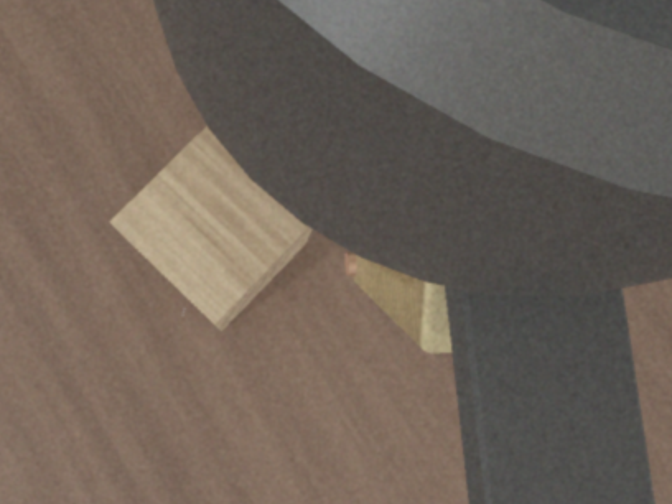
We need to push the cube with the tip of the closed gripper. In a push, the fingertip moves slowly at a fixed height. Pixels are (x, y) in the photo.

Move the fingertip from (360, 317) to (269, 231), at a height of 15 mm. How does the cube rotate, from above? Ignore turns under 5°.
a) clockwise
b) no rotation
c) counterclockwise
c
